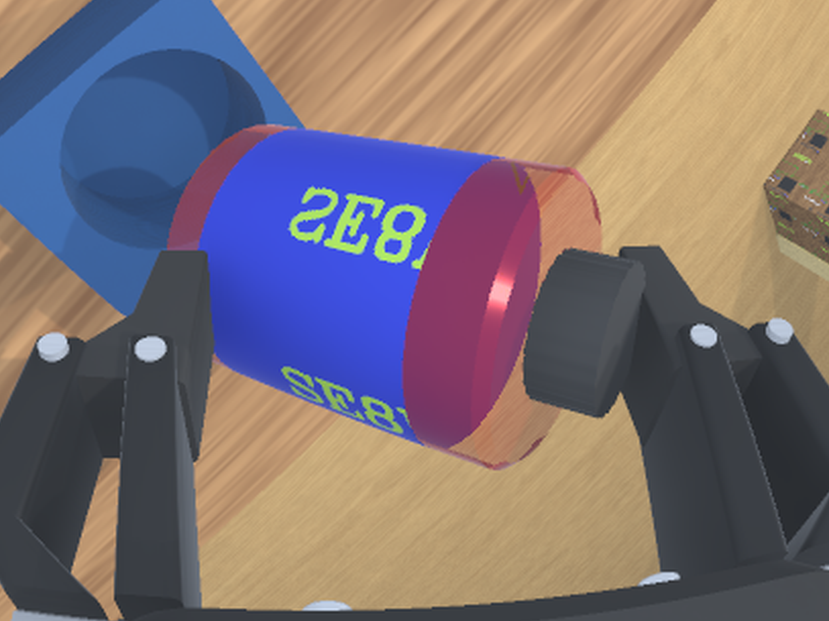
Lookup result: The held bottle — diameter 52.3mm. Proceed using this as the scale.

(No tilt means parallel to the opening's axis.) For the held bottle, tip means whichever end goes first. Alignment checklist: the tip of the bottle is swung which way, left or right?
left

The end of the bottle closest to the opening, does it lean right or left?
It leans left.

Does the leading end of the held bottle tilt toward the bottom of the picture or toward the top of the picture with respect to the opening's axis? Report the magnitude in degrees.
down, 8°

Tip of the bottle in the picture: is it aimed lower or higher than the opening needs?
lower
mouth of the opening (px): [167, 154]
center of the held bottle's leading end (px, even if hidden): [251, 245]
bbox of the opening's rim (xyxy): [60, 49, 267, 248]
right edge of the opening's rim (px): [267, 135]
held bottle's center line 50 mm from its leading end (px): [460, 301]
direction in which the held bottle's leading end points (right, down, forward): [-0.78, -0.14, 0.61]
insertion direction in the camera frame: [-0.42, -0.39, 0.82]
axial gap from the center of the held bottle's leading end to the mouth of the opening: 53 mm
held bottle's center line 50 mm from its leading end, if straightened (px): [360, 389]
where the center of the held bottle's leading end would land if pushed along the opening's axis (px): [184, 152]
